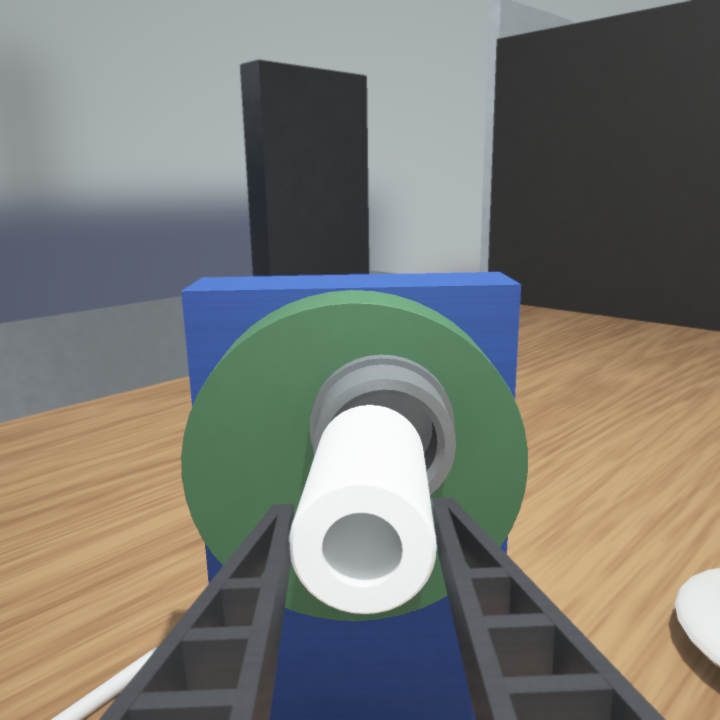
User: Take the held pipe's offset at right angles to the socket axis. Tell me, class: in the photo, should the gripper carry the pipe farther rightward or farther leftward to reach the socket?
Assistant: It should carry it farther rightward.

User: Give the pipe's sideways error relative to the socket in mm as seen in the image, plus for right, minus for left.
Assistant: -4.3 mm

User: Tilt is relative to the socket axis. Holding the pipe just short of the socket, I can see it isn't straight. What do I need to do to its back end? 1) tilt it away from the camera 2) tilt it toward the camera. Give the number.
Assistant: 1

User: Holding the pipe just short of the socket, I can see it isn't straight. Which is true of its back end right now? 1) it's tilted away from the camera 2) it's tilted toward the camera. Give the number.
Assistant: 2

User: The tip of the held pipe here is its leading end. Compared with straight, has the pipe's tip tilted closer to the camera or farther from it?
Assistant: Farther from the camera.

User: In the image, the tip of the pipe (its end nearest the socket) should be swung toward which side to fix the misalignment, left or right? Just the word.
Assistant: left

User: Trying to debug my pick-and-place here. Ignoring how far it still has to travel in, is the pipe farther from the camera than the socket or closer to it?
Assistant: Closer

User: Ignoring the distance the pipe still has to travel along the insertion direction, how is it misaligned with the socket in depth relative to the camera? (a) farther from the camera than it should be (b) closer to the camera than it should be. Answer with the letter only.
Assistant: b
